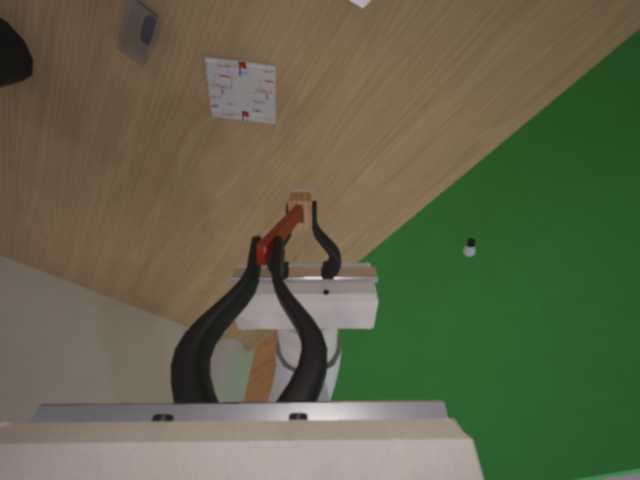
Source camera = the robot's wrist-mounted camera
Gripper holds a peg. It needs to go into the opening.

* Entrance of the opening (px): x=299, y=215
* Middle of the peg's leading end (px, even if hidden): x=299, y=211
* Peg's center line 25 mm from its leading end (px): x=287, y=224
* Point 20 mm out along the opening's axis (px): x=297, y=229
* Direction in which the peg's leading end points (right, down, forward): [0.16, -0.36, 0.92]
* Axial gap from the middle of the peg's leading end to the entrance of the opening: 2 mm
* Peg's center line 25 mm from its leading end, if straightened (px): x=296, y=228
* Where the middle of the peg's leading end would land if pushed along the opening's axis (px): x=299, y=210
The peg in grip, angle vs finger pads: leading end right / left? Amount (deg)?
10.0° right
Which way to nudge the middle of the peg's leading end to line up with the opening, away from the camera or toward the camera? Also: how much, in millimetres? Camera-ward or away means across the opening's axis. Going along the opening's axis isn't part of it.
4 mm away
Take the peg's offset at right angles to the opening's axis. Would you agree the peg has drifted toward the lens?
Yes
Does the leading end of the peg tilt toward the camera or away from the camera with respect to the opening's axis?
Away
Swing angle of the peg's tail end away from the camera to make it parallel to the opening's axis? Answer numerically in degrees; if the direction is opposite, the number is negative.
2.8
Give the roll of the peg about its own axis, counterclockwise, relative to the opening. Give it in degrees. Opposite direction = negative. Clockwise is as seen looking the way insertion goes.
-7.3
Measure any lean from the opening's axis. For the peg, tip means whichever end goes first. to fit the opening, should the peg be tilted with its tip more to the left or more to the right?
left
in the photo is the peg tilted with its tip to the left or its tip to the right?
right
